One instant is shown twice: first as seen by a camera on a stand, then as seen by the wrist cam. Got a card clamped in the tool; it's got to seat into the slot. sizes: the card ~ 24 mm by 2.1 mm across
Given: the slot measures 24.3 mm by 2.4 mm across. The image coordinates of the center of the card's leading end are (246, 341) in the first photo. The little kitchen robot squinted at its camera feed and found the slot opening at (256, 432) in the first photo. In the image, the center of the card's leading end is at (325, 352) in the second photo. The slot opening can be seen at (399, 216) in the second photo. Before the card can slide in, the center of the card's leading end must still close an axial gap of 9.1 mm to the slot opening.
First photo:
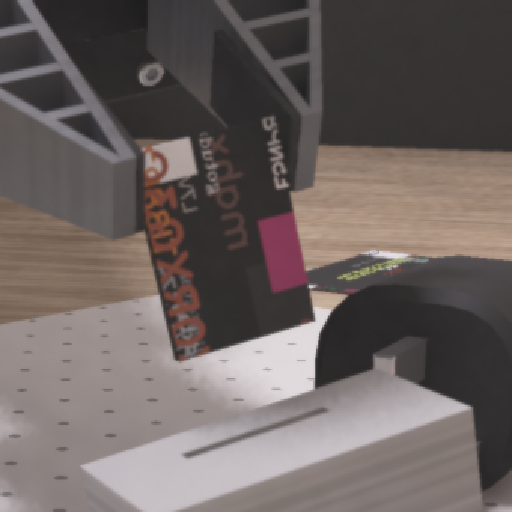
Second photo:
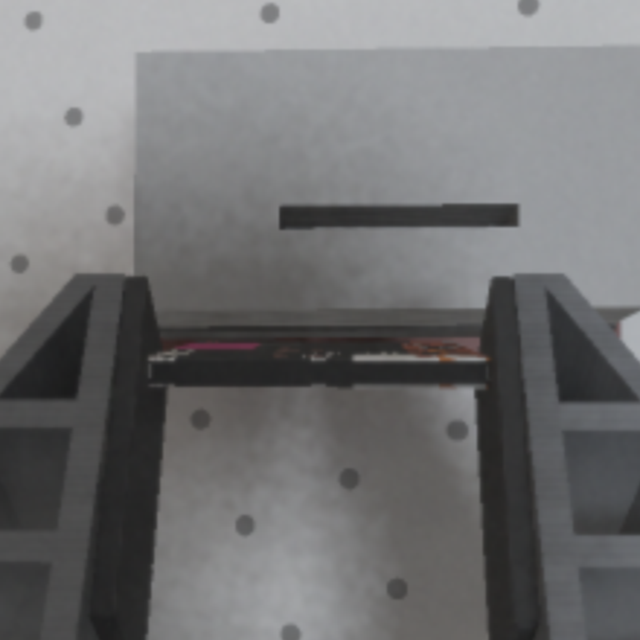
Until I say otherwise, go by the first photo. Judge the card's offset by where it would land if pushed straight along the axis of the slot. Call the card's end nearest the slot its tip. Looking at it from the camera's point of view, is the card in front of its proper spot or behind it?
behind
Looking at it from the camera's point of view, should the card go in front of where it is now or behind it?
front
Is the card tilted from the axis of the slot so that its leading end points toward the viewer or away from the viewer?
Toward
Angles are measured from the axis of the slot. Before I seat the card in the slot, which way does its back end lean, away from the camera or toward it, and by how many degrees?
Away from the camera, by 7 degrees.
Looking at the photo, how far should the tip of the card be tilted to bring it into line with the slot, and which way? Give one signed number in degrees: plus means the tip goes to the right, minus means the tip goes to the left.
-3°
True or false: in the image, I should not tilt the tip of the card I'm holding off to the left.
False
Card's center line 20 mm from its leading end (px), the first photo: (218, 213)
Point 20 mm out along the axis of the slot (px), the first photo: (235, 303)
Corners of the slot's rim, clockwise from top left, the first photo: (180, 454), (322, 406), (330, 410), (187, 458)
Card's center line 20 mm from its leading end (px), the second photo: (321, 363)
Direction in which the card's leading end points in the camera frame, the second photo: [0.04, -0.07, 1.00]
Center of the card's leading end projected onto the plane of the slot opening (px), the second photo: (326, 359)
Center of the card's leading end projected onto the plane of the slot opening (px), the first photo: (255, 395)
